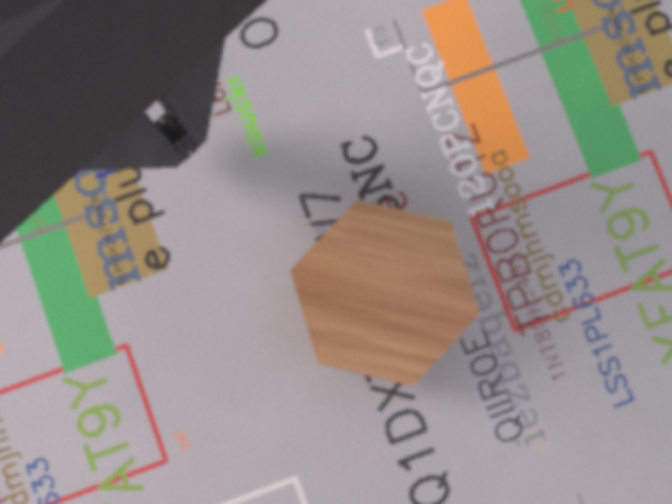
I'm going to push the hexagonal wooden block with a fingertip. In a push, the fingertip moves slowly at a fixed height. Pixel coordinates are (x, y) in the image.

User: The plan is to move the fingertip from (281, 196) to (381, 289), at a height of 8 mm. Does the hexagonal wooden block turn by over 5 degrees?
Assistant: No
